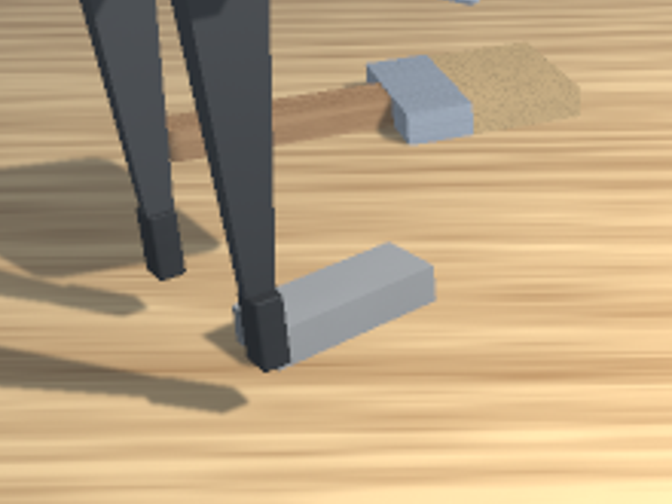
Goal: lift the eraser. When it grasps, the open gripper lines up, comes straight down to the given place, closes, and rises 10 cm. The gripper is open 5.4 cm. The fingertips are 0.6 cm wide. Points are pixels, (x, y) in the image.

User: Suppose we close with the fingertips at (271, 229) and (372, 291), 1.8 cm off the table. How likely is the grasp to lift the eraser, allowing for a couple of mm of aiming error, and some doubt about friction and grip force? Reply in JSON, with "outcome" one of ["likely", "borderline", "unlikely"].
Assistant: {"outcome": "unlikely"}
